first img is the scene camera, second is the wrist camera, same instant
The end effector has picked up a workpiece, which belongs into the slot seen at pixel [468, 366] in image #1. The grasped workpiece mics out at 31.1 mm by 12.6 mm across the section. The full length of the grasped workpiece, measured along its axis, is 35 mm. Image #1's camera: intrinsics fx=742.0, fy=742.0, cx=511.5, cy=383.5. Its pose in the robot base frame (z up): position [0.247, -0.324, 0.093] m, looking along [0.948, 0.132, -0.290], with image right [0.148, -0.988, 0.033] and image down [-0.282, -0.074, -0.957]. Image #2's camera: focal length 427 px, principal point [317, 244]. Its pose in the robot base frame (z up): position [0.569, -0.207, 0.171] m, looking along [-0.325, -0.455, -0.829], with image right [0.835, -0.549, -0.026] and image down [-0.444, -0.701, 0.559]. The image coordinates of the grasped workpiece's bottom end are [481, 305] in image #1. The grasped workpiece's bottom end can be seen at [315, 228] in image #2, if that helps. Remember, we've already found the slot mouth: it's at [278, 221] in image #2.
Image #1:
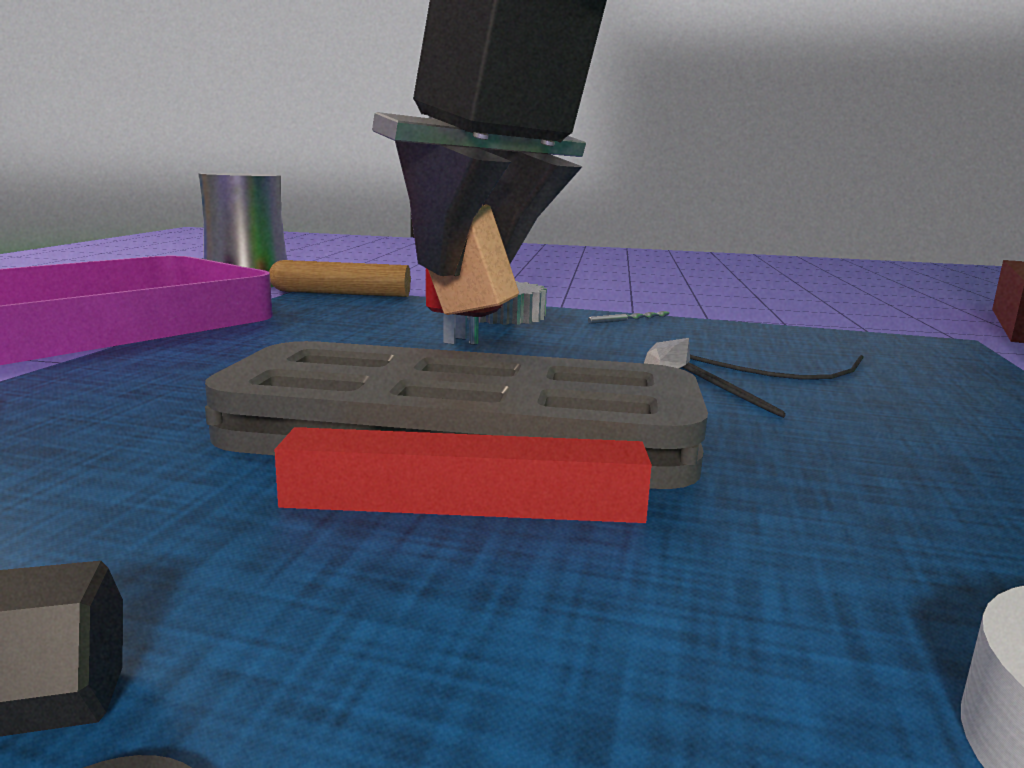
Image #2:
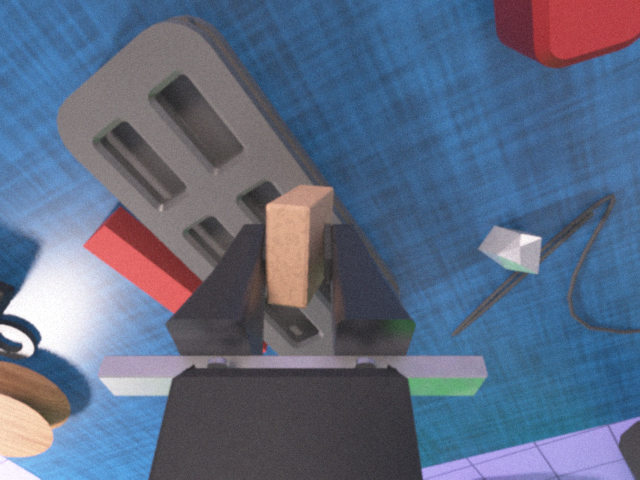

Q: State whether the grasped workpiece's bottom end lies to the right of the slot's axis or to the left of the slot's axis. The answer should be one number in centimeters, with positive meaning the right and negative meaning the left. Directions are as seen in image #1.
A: +0.46
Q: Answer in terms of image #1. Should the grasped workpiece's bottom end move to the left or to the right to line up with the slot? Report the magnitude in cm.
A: left, 0.46 cm
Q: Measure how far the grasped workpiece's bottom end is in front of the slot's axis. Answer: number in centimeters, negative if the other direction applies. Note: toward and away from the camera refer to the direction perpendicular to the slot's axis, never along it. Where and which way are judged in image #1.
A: -1.75
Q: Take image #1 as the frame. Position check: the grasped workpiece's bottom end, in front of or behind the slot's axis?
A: behind
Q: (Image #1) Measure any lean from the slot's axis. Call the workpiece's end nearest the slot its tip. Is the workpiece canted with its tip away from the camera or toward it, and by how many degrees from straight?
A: Tip toward the camera, 3°
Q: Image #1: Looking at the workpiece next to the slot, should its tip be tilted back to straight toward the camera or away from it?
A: Its tip should be tilted back away from the camera.
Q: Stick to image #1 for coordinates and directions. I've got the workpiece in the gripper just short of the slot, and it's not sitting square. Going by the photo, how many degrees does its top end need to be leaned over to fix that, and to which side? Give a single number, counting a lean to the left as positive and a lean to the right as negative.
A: -20°
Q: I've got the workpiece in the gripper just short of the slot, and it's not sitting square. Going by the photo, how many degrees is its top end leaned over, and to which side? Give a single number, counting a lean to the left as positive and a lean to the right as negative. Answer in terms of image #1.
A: 20°
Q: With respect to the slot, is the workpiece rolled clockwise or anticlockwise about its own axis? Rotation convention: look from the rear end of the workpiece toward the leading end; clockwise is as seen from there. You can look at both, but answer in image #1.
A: clockwise
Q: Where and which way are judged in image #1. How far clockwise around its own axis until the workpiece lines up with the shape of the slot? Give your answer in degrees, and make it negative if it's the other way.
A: -34
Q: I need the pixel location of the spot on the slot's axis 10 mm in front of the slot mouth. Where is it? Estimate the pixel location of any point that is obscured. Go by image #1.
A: [468, 339]
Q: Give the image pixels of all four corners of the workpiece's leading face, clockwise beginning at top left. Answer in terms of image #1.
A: [447, 315], [465, 306], [517, 295], [499, 305]
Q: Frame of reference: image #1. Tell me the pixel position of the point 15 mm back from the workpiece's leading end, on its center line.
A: [468, 268]
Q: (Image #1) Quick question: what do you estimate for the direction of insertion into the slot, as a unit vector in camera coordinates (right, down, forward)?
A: [-0.03, 0.96, 0.29]
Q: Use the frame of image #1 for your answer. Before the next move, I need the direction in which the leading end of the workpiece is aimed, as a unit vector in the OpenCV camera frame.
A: [0.32, 0.92, 0.25]
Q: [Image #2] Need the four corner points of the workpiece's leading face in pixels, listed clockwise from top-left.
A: [302, 187], [331, 189], [327, 267], [300, 263]
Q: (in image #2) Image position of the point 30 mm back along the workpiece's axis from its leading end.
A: [291, 253]
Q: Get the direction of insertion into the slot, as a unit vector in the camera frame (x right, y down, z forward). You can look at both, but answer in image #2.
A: [0.03, -0.56, 0.83]
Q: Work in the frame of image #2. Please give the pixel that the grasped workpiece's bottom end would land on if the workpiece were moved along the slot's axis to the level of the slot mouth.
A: [316, 202]
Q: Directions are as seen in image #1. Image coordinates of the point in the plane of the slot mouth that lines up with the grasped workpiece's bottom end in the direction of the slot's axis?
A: [480, 354]
